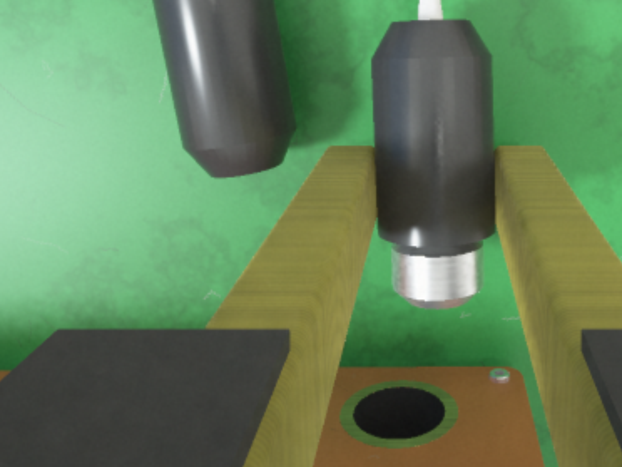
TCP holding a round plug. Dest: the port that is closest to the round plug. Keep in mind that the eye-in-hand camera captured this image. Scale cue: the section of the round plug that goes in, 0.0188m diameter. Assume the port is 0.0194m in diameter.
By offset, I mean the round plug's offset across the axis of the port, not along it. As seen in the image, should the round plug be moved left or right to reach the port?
Left

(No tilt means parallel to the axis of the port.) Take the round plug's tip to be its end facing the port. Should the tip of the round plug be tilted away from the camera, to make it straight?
Yes

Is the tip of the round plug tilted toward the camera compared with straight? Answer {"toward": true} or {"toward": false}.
{"toward": true}

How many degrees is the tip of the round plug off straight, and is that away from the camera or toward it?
4°, toward the camera
